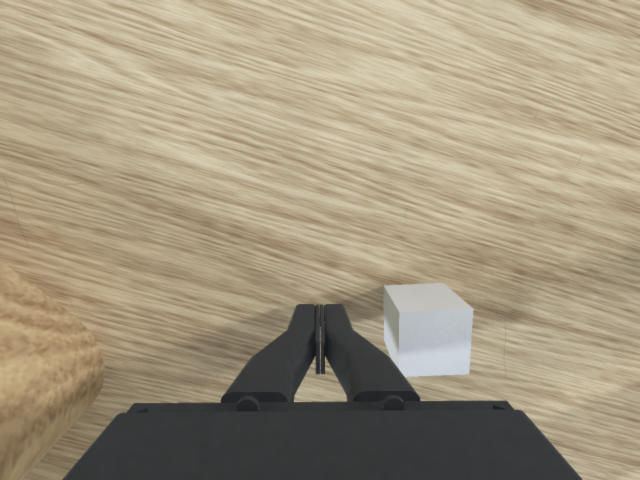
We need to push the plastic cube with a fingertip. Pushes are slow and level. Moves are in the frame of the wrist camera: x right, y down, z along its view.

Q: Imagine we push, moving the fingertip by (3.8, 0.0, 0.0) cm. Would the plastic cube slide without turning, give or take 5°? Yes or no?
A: Yes
